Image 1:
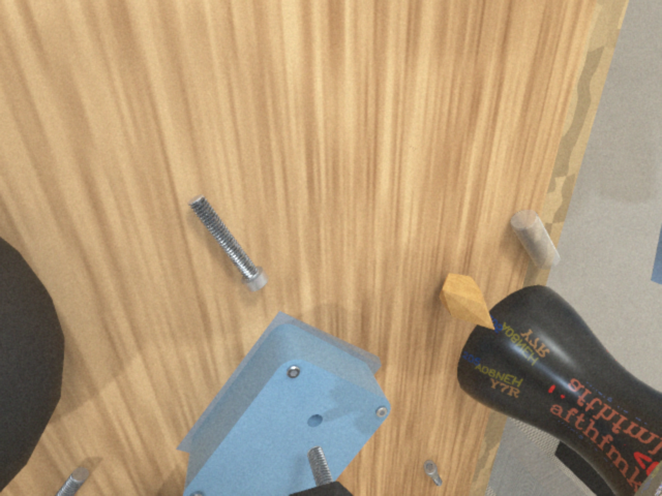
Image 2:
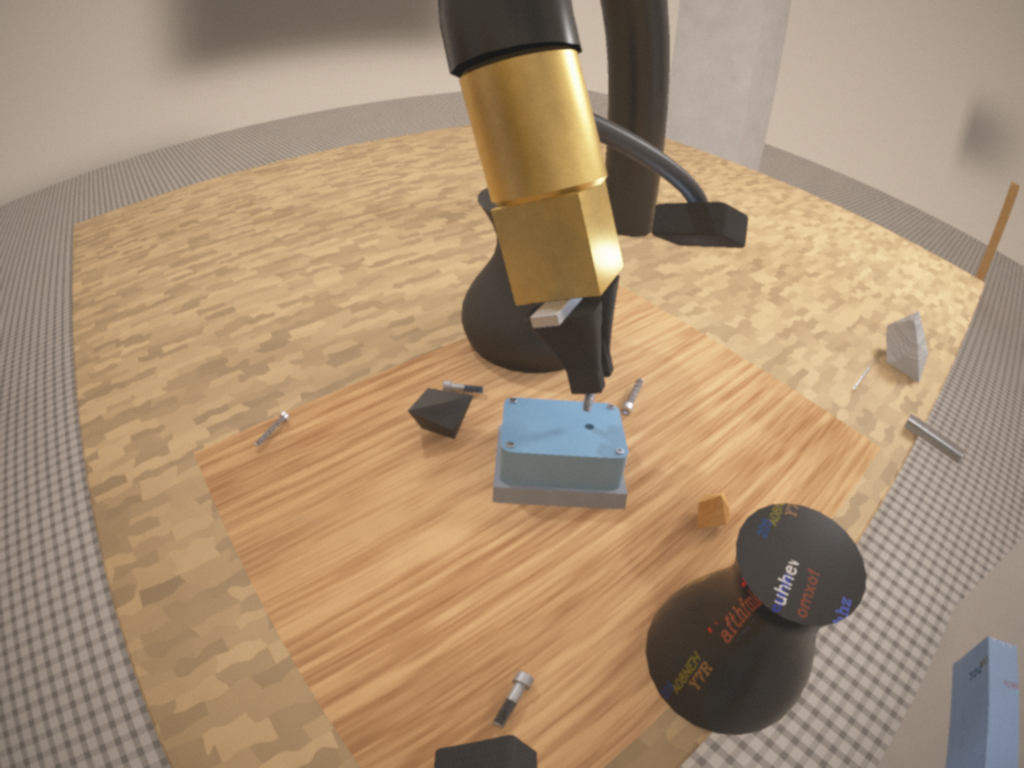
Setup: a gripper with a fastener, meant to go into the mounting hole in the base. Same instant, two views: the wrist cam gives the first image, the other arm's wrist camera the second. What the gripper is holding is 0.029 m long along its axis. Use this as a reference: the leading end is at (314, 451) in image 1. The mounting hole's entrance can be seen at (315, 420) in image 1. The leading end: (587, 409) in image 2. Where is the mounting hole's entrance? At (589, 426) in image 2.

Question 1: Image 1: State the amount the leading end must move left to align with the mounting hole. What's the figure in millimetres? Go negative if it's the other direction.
-3.1

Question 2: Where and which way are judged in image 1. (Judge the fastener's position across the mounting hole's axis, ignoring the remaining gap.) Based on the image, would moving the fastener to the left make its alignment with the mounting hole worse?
Yes

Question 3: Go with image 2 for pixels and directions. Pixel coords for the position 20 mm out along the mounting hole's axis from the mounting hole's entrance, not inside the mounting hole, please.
(593, 399)

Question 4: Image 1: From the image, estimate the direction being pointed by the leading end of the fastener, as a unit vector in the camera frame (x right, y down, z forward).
[-0.34, -0.34, 0.88]

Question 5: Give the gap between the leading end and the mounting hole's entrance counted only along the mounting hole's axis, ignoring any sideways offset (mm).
11.8

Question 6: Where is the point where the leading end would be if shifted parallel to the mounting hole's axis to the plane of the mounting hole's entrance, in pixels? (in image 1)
(308, 425)

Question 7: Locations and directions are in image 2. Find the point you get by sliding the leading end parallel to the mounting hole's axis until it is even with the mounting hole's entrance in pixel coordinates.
(584, 425)

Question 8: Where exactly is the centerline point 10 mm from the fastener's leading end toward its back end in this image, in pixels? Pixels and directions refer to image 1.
(323, 478)

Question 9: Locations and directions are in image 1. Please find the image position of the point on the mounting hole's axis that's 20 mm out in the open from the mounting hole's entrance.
(328, 467)

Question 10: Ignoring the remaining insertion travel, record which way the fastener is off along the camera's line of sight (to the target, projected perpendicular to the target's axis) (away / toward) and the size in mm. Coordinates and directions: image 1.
Away, 0.9 mm

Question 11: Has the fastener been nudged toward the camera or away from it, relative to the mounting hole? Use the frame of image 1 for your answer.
Away from it

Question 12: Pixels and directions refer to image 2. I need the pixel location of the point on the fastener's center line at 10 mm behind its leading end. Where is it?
(589, 395)

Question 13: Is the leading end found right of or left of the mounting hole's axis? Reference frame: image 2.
left

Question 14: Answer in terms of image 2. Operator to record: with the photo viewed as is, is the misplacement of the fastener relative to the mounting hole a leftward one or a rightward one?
Leftward
